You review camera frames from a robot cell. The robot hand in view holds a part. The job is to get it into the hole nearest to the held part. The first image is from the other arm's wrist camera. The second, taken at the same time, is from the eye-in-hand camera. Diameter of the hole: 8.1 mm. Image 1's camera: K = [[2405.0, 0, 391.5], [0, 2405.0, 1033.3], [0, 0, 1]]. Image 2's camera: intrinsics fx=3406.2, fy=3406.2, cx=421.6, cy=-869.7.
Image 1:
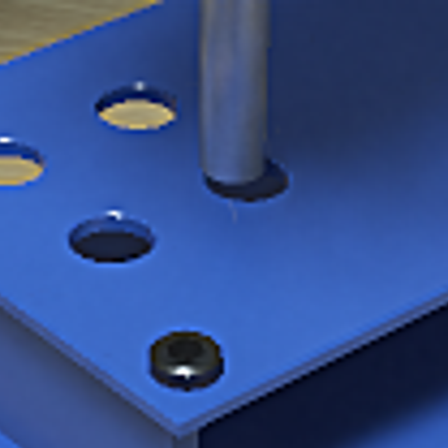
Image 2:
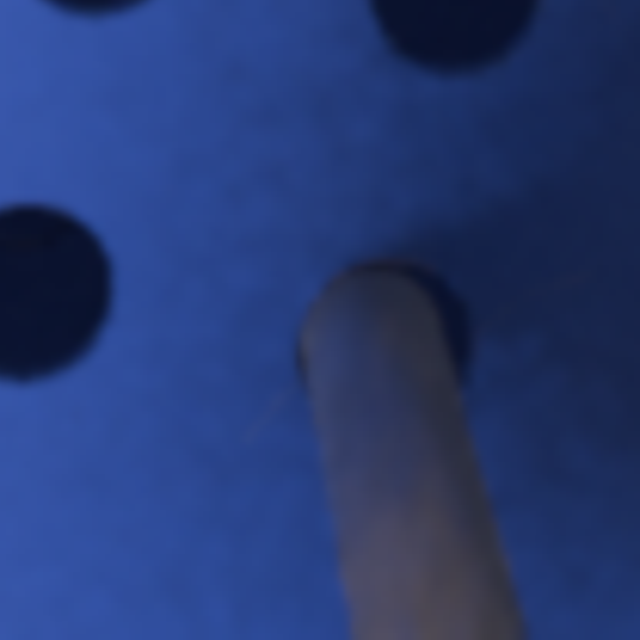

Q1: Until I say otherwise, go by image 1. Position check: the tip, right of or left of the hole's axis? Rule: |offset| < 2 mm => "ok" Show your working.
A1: Tip at [232, 165], hole at [246, 177]
Gap along the axis ≈ 1.4 mm
Pushed straight in, it lands at [232, 177]
Its miss has a component of 14.1 px left
Scale that way ≈ 10.22 px/mm
Offset = 14.1 / 10.22 = 1.4 mm
So: ok
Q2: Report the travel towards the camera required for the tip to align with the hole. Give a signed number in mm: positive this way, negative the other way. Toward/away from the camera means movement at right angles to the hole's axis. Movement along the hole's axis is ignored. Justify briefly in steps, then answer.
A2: Image 1: tip at [232, 165], hole at [246, 177]
Image 2: tip at [371, 338], hole at [387, 350]
Let g be the gap along the axis, d the offset away from image 1's camera, and s the offset to the right in image 1
s ≈ -1.4 mm
In image 1 it looks 1.1 mm out along the axis: 0.86 g + 0.51 d = 1.1
In image 2 it looks -0.6 mm across the axis (right is positive): 0.93 d + 0.36 s = -0.6
Solving: g = 1.3 mm, d = -0.1 mm
So: -0.1
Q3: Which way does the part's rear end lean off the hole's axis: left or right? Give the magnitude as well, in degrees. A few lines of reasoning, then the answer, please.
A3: Tip at [232, 165]
10 mm back along its center line: [233, 69]
If it were straight, that would be at [232, 68]
The difference has a component of 1.3 px right
At about 10.63 px/mm, that's 1.3 / 10.63 = 0.1 mm
Its rear end leans asin(0.1 / 10) = 1° that way, so its tip points left
So: right, 1°
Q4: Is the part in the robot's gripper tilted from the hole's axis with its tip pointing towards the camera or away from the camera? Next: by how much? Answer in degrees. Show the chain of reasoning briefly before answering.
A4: If it were straight, the part would be seen about 59° from end-on
It's seen about 58° from end-on
Its rear end leans 59 - 58 = 1° towards the camera, so its tip points away from the camera
So: away, 1°
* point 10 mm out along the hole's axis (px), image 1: [247, 81]
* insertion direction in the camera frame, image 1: [-0.05, 0.64, 0.77]
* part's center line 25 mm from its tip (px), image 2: [427, 581]
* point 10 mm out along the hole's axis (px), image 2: [412, 431]
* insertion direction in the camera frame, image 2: [-0.12, 0.01, 0.99]
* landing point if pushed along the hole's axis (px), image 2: [368, 328]
